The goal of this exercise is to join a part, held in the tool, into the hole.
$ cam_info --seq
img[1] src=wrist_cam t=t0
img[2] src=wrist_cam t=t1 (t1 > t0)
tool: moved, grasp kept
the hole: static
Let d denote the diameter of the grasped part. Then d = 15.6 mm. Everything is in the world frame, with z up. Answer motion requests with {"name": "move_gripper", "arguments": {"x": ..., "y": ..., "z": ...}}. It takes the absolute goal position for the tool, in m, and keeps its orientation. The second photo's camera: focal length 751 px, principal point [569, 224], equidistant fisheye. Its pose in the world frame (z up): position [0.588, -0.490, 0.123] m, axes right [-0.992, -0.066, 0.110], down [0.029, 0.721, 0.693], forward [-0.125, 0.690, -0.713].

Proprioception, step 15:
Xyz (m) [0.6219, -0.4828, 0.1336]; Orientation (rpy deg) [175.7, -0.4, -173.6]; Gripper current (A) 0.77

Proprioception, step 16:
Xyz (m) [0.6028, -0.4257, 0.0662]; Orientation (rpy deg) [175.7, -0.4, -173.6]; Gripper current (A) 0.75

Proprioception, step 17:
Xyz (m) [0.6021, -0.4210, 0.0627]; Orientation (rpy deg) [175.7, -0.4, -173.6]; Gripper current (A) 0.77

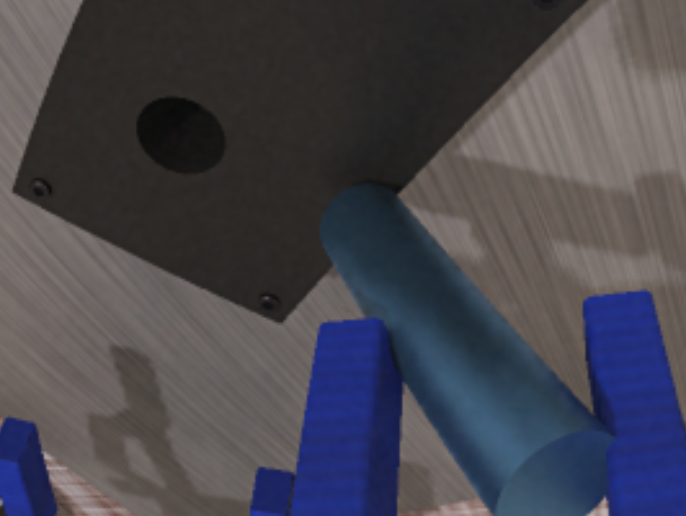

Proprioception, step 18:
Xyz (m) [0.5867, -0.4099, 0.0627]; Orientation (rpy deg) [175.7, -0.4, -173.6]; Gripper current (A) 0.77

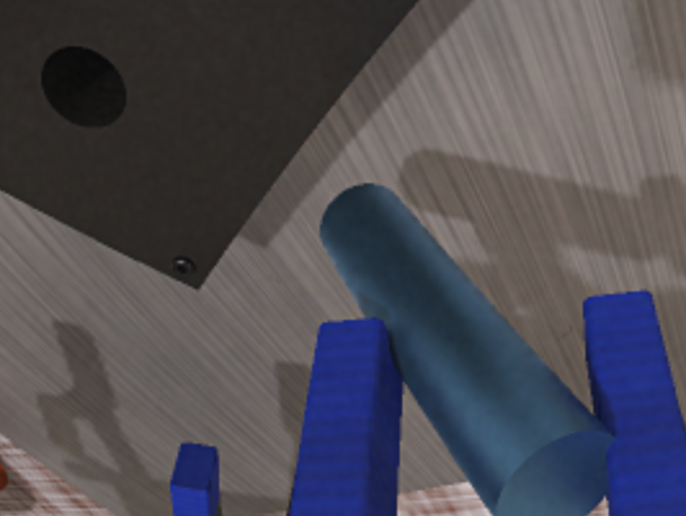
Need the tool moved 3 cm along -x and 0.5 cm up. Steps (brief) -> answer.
Now at [0.5867, -0.4099, 0.0627]
Move by [-0.0300, 0.0000, 0.0050]
x: 0.5867 - 0.0300 = 0.5567
y: -0.4099 + 0.0000 = -0.4099
z: 0.0627 + 0.0050 = 0.0677
Answer: {"name": "move_gripper", "arguments": {"x": 0.5567, "y": -0.4099, "z": 0.0677}}

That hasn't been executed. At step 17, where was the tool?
[0.6021, -0.4210, 0.0627]
